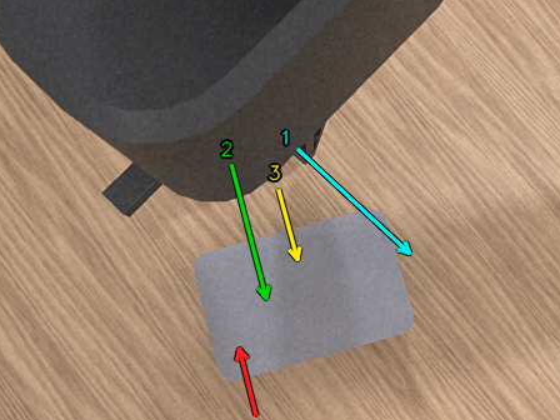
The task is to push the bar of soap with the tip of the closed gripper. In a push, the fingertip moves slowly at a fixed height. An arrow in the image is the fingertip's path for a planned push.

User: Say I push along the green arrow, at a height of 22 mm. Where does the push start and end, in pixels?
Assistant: From (231, 165) to (266, 297)

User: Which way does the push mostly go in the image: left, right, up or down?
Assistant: down

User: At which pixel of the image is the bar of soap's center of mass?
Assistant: (303, 293)

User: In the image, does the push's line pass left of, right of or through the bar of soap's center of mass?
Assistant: Left of it

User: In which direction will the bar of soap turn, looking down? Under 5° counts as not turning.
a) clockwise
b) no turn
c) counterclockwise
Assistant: c
